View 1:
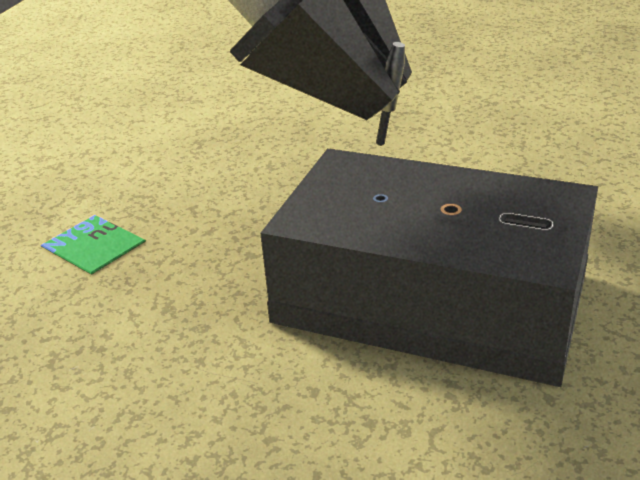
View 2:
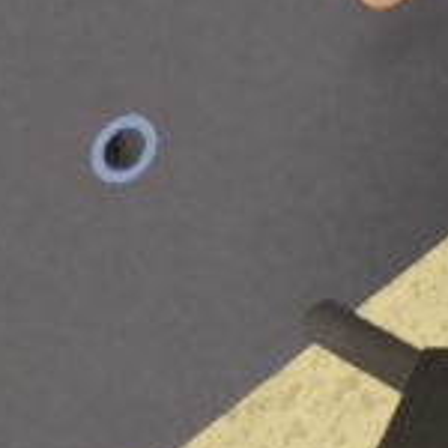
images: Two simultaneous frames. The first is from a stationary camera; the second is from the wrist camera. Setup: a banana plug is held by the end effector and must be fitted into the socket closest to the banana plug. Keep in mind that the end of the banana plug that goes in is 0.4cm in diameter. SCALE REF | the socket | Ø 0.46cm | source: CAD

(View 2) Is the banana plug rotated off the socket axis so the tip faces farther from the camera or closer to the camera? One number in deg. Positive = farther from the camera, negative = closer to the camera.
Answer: -1
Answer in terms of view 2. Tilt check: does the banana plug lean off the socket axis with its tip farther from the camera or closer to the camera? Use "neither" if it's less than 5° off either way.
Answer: neither
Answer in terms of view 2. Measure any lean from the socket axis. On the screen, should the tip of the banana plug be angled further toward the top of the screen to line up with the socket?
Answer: Yes
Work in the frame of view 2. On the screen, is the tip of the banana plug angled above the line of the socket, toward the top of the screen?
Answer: No
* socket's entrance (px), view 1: (380, 198)
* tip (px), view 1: (380, 144)
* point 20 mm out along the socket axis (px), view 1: (379, 159)
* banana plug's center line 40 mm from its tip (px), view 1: (396, 59)
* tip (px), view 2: (315, 317)
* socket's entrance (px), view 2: (124, 149)
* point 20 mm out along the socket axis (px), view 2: (258, 268)
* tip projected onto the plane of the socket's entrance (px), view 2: (124, 148)
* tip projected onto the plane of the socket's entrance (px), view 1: (380, 198)
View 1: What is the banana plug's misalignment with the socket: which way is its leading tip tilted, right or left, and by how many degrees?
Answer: Left, 10 degrees
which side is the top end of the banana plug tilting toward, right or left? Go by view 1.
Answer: right
